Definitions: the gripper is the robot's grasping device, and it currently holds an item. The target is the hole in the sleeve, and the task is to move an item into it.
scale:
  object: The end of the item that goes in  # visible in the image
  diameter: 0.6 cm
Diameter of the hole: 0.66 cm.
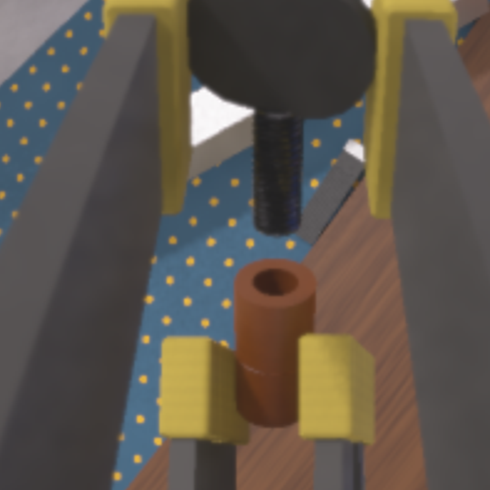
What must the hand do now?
Shift the item 15 mm to the far side. Then push it straight in.

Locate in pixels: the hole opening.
(275, 282)

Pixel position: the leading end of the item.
(276, 224)

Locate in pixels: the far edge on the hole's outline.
(275, 268)

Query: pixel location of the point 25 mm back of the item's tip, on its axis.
(279, 31)

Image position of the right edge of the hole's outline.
(298, 282)

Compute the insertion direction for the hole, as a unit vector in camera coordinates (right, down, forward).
[0.00, 0.90, 0.44]

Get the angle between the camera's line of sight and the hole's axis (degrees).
53°

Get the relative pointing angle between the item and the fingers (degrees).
89°

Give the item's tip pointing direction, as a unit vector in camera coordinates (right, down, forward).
[0.00, 0.90, 0.44]

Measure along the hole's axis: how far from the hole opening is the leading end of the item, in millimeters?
20 mm

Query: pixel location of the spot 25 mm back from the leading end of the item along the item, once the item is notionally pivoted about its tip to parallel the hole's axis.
(280, 31)

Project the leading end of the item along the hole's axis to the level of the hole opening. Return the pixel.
(273, 352)

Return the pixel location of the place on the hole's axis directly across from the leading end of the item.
(278, 159)
